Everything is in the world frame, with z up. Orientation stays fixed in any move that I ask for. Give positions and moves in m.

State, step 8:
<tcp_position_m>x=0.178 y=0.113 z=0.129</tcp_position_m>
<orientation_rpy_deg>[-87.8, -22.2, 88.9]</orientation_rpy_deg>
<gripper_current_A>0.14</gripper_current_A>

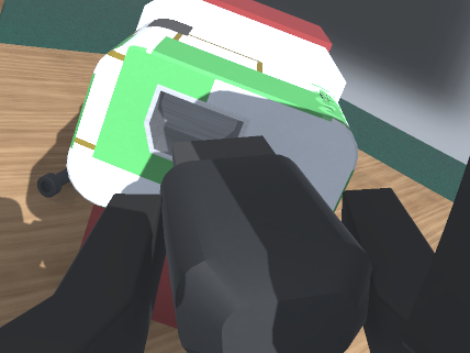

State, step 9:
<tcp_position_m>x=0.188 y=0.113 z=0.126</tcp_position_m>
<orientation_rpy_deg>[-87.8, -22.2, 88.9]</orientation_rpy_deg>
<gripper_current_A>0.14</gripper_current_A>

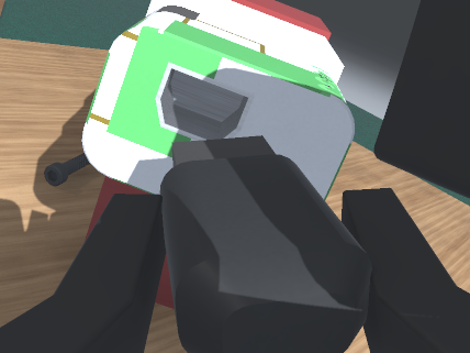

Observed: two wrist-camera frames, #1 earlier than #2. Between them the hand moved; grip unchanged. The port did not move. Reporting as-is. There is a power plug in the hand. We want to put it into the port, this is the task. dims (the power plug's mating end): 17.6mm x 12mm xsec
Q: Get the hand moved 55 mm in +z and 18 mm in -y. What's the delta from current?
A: x=0.000 y=-0.018 z=0.055
